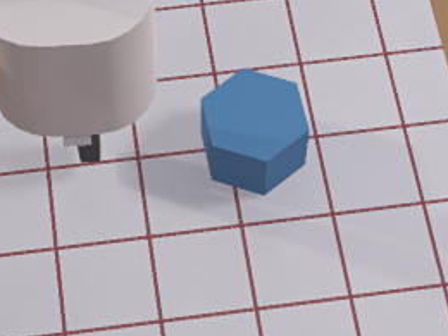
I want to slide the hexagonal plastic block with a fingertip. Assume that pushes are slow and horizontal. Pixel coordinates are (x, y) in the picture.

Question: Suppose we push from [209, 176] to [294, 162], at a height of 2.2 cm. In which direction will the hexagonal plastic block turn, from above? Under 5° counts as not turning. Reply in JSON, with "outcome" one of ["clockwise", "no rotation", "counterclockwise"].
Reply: {"outcome": "counterclockwise"}
